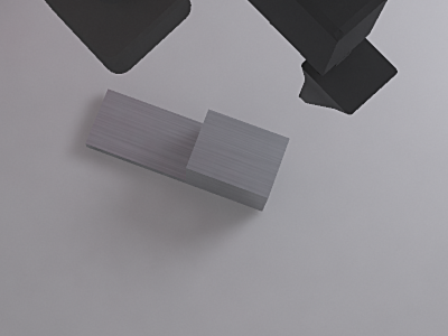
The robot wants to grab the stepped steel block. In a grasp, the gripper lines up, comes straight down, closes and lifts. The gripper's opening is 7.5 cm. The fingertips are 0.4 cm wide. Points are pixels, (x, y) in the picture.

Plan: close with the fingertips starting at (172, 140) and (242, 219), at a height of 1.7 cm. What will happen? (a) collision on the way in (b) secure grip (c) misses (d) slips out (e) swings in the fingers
d
